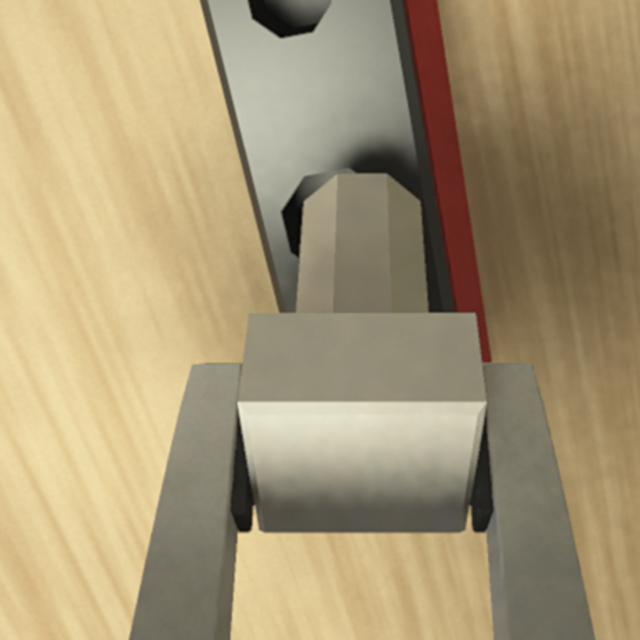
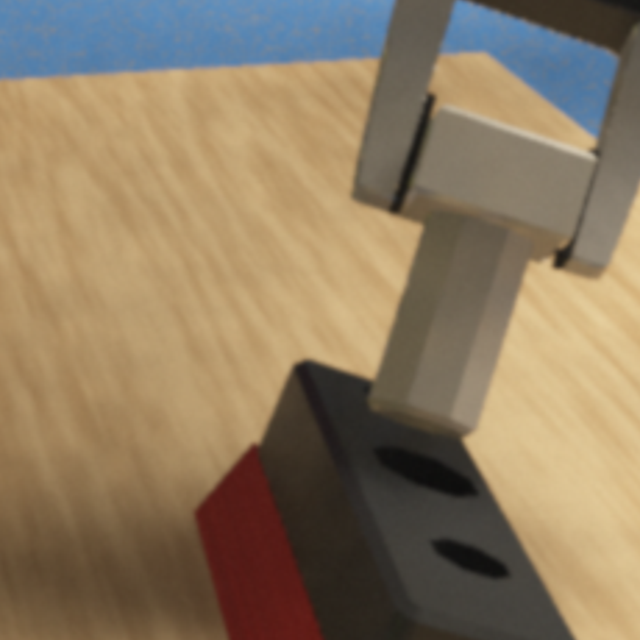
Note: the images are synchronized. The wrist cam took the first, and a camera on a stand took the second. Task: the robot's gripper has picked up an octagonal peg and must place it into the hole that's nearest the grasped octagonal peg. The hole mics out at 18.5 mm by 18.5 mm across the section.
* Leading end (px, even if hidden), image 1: x=362, y=215
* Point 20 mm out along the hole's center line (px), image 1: x=326, y=265
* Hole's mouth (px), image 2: x=426, y=471
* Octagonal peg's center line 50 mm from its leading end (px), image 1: x=362, y=478
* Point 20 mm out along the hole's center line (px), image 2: x=471, y=365
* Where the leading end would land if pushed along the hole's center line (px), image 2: x=399, y=469
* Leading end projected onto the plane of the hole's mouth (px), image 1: x=365, y=199
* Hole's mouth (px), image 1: x=337, y=223
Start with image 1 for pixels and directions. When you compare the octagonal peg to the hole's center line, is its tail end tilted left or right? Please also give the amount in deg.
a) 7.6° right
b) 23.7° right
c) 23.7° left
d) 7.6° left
a
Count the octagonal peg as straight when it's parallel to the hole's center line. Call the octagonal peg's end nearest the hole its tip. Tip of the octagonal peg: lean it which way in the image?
Right
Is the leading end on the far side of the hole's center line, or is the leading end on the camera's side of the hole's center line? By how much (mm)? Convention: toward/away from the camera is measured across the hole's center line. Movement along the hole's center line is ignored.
Camera's side, 5 mm
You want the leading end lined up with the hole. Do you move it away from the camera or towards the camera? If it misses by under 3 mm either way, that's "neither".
Away
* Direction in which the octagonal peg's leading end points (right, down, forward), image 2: [-0.28, 0.93, -0.22]
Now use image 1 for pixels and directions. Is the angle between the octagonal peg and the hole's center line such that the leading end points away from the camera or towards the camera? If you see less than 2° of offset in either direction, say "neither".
Towards
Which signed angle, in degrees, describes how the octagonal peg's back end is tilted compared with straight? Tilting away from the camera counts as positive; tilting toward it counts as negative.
+20.6°
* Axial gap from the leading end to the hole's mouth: 9 mm
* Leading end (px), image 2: x=419, y=423
